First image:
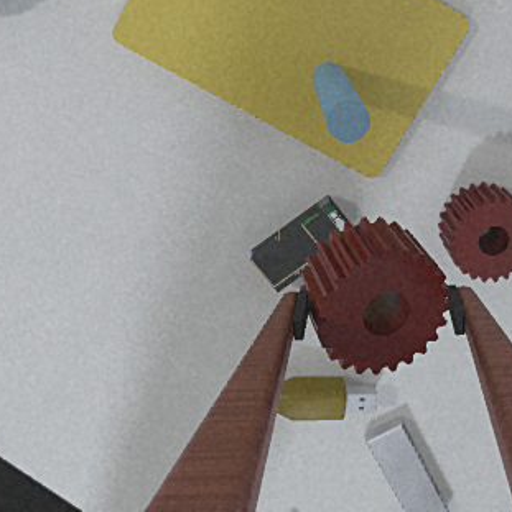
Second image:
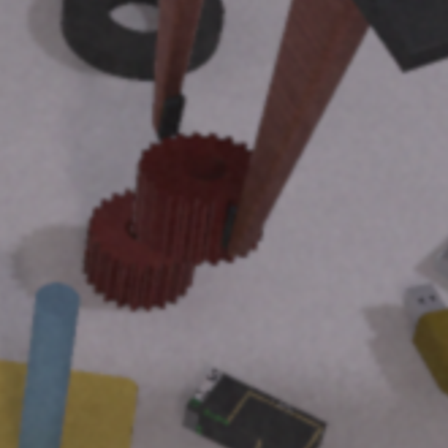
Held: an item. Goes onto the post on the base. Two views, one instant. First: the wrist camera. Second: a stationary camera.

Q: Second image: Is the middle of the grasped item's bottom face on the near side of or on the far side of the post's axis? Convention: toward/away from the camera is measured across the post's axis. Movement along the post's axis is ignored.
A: Far side
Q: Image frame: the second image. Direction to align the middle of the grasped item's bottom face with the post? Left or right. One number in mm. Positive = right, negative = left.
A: -30.6
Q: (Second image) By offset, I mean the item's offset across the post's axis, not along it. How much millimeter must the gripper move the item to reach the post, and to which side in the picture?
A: 30.6 mm to the left
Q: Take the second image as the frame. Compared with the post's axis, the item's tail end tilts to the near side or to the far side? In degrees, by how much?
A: 11° to the far side
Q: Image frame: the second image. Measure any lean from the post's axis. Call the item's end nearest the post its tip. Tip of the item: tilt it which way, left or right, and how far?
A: 2° to the left
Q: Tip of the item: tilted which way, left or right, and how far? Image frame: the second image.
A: 2° to the right
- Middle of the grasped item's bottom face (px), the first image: (362, 275)
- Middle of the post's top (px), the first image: (348, 121)
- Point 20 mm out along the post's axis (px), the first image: (358, 142)
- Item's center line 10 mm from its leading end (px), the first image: (375, 296)
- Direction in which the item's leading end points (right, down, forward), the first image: [-0.32, -0.29, 0.90]
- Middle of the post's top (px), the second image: (57, 299)
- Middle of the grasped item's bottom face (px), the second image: (196, 228)
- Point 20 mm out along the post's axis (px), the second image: (64, 241)
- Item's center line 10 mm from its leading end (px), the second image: (201, 194)
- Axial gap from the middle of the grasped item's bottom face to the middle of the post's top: 8.9 mm
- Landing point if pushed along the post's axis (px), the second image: (191, 253)
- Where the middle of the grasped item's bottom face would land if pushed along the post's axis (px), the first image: (358, 260)
